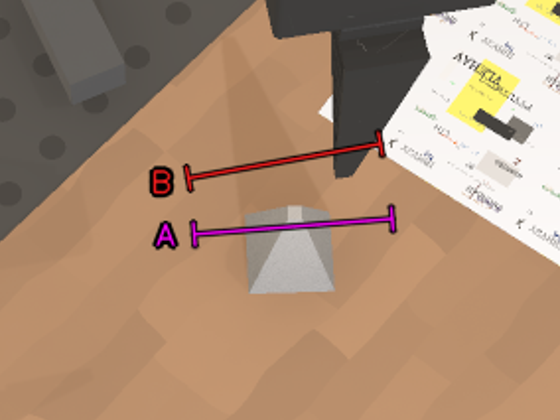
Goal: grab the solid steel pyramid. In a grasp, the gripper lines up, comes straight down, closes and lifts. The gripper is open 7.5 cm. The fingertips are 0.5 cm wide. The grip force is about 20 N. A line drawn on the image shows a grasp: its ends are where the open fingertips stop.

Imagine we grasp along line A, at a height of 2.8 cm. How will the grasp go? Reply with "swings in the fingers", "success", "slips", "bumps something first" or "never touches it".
success
